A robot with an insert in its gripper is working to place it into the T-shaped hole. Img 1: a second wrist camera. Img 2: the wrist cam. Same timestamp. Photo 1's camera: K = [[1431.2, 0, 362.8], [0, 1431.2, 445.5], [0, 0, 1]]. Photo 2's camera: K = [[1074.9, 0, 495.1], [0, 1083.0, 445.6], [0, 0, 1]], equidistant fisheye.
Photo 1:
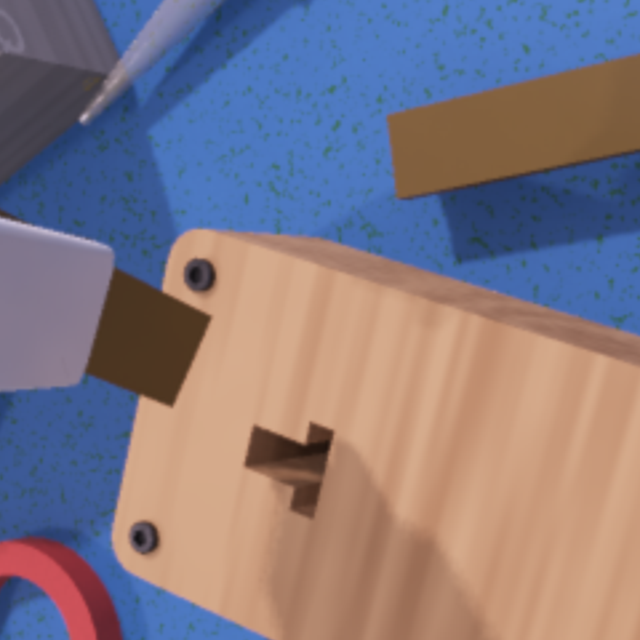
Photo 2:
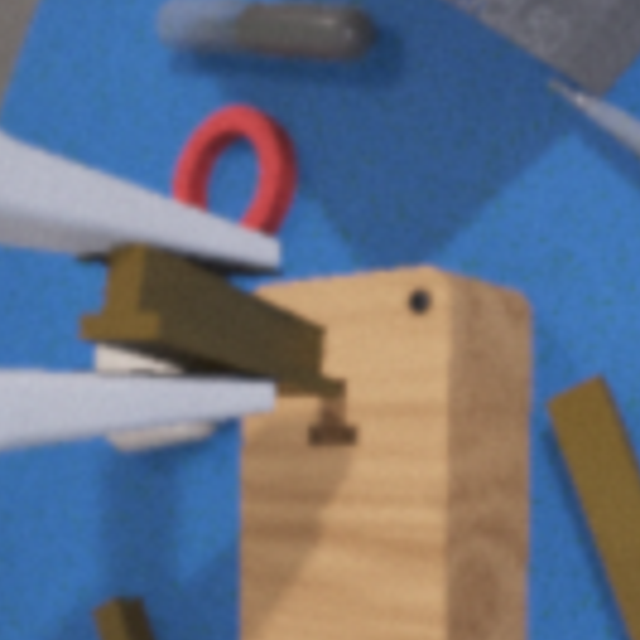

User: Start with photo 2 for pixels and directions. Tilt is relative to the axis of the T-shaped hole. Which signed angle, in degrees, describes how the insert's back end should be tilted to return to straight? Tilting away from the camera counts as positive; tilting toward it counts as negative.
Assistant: +16°

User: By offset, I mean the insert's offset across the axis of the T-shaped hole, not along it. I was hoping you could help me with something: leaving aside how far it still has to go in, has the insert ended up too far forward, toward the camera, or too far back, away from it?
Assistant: forward

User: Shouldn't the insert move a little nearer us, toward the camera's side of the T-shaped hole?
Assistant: No

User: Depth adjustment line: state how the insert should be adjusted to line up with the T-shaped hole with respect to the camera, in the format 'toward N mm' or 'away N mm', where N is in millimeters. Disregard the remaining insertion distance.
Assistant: away 12.1 mm

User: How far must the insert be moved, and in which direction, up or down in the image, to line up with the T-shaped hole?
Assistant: 7.4 mm down

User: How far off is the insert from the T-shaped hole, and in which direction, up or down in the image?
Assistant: 7.4 mm up

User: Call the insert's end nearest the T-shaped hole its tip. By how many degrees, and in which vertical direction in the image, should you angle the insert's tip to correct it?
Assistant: 6° up

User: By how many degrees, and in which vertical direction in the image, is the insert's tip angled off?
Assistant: 6° down

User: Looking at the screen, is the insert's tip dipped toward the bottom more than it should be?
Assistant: Yes
